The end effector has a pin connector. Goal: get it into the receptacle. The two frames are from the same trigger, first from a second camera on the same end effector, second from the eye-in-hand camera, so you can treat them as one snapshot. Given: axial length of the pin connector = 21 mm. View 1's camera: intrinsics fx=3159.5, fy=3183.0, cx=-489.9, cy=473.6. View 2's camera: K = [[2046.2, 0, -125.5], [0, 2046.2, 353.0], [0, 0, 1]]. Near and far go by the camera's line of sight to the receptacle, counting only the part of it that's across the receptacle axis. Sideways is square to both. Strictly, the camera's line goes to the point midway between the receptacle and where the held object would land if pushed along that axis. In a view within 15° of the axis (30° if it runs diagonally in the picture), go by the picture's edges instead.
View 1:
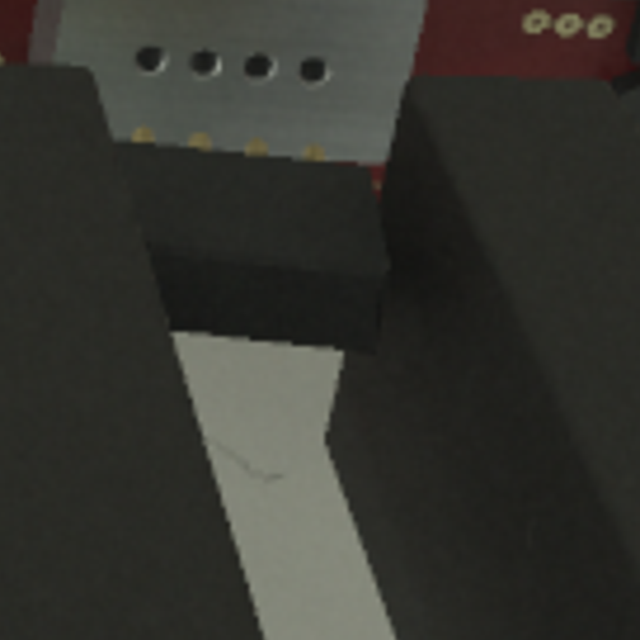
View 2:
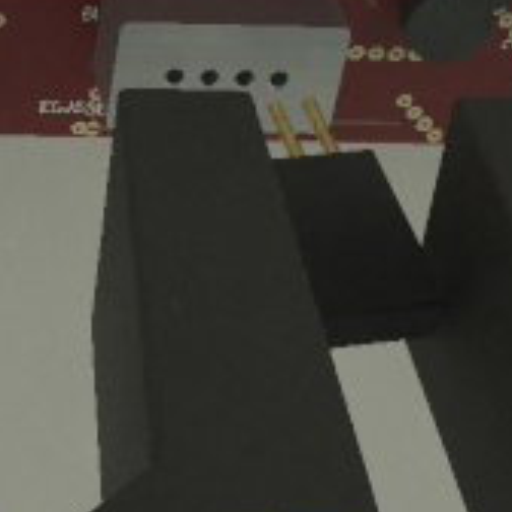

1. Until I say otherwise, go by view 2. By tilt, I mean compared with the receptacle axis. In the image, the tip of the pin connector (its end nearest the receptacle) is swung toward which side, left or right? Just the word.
left
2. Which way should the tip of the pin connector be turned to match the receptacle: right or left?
Right
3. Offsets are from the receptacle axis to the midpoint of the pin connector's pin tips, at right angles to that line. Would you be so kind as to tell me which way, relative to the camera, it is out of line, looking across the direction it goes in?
Toward the camera
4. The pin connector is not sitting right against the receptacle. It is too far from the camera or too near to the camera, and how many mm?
Too near to the camera, by 0.8 mm.
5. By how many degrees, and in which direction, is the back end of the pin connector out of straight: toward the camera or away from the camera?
12.4°, away from the camera
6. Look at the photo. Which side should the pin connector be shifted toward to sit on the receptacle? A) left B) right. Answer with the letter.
A
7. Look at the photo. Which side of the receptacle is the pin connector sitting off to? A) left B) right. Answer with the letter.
B
